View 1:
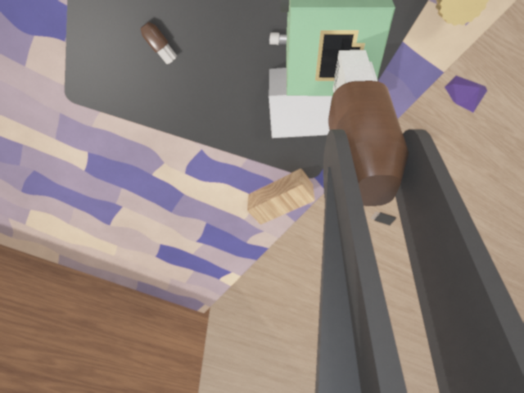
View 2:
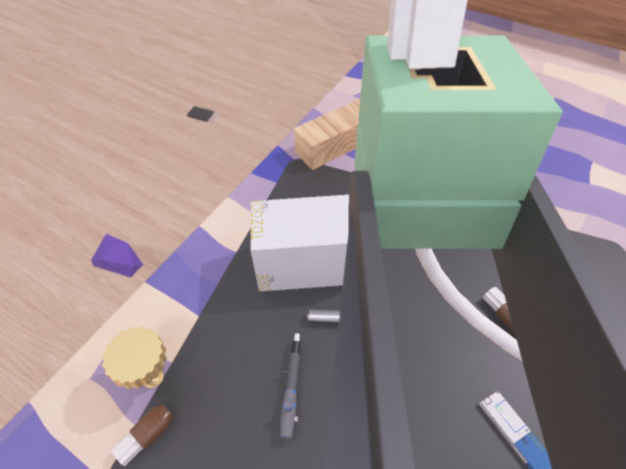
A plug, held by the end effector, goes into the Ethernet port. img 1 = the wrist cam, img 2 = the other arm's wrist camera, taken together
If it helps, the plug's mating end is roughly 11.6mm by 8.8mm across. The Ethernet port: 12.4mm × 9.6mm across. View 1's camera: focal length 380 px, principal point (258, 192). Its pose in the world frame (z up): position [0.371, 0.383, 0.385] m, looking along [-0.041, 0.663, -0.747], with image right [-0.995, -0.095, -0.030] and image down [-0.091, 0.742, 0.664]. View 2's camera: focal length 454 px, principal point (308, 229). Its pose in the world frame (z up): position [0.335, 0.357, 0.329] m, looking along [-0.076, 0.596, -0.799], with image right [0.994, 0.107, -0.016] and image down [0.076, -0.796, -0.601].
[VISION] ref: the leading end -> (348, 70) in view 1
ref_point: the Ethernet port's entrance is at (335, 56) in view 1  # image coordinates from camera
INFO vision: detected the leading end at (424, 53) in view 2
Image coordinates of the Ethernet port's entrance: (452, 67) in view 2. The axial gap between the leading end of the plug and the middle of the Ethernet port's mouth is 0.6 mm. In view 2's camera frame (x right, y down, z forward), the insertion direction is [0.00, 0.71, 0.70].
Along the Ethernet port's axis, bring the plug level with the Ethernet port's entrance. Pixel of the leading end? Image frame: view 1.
(348, 68)
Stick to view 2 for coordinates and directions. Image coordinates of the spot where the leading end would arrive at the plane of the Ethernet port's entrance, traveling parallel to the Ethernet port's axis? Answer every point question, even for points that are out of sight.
(423, 57)
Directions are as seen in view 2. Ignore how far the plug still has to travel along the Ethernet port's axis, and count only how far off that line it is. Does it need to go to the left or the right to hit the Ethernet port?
right
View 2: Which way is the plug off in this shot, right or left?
It's off to the left.
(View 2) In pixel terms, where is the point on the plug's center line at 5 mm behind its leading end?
(429, 19)
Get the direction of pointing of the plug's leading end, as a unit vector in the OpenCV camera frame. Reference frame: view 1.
[0.01, -0.79, 0.62]
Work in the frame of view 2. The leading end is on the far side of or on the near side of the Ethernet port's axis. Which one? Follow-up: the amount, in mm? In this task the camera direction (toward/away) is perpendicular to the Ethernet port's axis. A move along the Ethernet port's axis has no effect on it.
Far side, 2.2 mm
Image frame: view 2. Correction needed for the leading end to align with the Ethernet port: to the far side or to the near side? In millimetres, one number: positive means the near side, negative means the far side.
2.2
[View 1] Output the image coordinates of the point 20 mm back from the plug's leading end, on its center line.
(360, 121)
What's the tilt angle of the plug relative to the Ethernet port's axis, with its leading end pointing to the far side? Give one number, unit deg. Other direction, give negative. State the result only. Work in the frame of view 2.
-1.5
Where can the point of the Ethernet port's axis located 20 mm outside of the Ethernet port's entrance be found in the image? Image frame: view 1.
(343, 104)
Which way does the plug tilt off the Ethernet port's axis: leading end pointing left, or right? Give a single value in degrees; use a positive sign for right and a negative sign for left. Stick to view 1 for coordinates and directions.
-1.2
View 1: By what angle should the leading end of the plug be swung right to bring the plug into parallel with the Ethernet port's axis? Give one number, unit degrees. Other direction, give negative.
1.2
